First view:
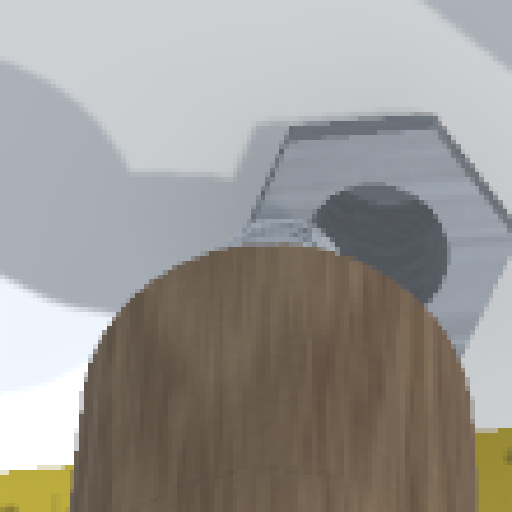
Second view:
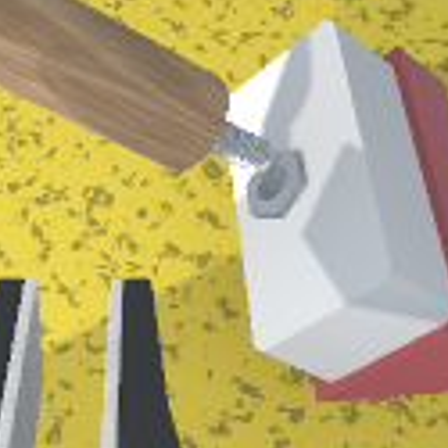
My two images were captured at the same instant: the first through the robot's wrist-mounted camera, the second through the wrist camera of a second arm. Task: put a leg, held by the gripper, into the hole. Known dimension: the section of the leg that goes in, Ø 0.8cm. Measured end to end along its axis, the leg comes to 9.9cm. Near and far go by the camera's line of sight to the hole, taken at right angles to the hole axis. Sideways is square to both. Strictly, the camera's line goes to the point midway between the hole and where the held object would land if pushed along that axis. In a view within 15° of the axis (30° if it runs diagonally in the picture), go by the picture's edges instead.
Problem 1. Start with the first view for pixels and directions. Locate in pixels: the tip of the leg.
[283, 274]
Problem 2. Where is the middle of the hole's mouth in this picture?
[375, 254]
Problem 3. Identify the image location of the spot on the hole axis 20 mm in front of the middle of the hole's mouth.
[363, 387]
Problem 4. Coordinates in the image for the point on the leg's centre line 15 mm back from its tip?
[279, 385]
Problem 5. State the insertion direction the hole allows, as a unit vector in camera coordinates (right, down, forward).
[-0.02, -0.56, 0.83]
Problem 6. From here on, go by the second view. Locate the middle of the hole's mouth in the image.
[272, 182]
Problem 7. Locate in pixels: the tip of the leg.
[261, 157]
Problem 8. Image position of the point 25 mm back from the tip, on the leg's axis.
[176, 114]
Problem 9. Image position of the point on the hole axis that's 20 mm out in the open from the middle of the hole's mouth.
[207, 144]
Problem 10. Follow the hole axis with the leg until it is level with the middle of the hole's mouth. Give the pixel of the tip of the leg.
[270, 163]
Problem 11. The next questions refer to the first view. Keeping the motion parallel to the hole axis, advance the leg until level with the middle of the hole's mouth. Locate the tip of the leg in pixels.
[285, 257]
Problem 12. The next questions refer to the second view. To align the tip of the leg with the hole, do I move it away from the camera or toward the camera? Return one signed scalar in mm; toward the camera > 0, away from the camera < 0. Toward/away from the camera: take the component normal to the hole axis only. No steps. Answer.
4
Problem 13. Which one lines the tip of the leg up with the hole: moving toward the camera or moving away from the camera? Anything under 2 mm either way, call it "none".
Toward
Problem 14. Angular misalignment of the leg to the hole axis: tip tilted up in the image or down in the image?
Up
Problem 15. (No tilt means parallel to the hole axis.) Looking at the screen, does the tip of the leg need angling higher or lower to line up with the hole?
Lower
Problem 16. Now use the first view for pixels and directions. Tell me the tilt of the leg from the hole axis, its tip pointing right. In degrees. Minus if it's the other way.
-3
